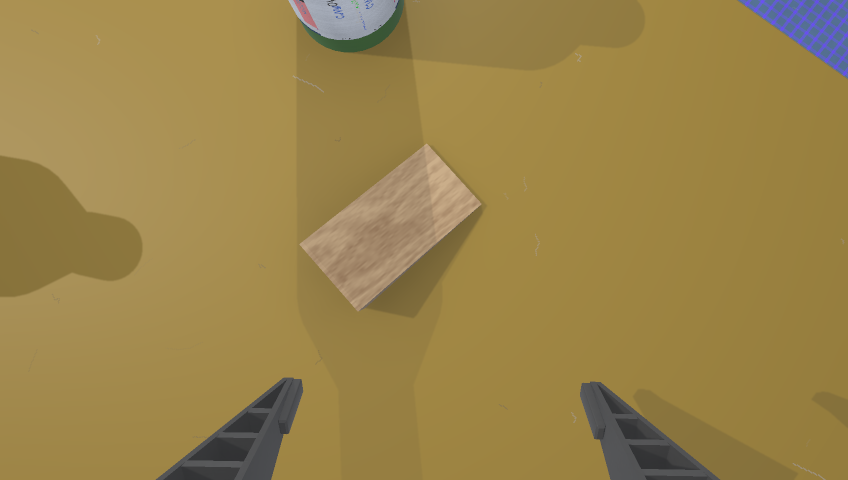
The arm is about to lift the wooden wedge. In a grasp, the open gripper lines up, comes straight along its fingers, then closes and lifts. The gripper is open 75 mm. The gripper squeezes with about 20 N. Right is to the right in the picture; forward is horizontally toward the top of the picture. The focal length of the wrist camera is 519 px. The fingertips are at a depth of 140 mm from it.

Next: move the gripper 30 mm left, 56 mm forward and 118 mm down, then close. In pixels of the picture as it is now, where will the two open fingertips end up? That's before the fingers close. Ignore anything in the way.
[308, 222] and [455, 222]

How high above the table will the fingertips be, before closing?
9 mm

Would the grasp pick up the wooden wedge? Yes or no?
No

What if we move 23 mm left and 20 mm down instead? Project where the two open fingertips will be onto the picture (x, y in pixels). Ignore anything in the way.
[248, 369] and [488, 372]

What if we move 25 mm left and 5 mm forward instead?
[214, 366] and [488, 370]

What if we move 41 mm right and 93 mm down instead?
[448, 340] and [616, 341]

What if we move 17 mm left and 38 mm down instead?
[283, 360] and [500, 363]

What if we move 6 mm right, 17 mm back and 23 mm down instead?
[340, 423] and [580, 427]

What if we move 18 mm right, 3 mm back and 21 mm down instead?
[377, 378] and [621, 382]

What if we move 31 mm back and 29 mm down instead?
[325, 463] and [557, 467]

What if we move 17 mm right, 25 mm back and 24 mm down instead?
[375, 449] and [616, 454]
